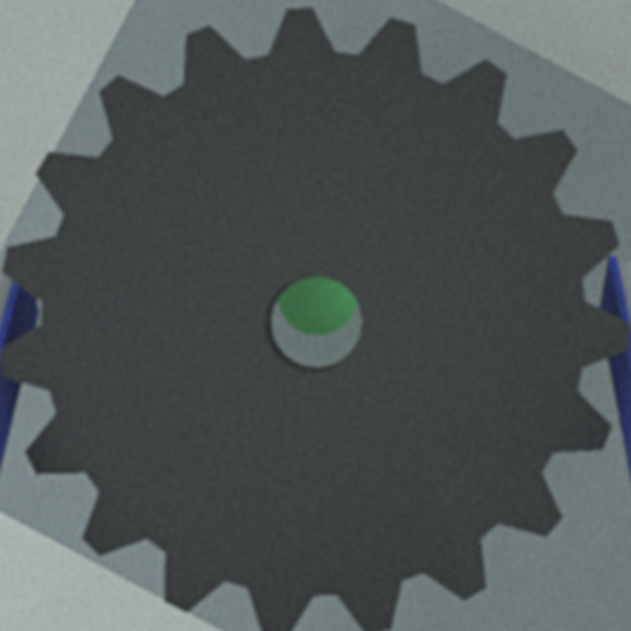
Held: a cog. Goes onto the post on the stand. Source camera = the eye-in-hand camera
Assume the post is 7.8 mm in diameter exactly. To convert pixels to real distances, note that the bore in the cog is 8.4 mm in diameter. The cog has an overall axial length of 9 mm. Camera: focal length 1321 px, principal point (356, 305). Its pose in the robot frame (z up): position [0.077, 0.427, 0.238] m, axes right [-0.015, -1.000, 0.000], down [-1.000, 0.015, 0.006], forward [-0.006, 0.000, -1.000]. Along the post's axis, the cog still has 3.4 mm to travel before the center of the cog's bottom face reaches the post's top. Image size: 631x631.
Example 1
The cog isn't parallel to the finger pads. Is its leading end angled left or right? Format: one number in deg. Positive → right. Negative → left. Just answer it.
0
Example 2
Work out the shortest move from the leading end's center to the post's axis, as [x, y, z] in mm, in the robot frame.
[2.5, 0.0, 0.0]
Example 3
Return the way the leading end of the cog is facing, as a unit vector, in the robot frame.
[0.00, 0.00, -1.00]
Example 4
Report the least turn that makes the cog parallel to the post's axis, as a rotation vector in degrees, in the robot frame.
[0, 0, 0]
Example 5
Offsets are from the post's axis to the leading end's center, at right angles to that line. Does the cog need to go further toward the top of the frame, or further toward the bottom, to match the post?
Further toward the top
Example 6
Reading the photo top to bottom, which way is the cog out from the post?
Toward the bottom
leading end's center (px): (316, 321)
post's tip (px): (317, 295)
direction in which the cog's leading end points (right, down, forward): [0.00, -0.01, 1.00]
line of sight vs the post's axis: 2°
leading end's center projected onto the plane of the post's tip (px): (317, 321)
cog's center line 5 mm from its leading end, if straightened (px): (315, 323)
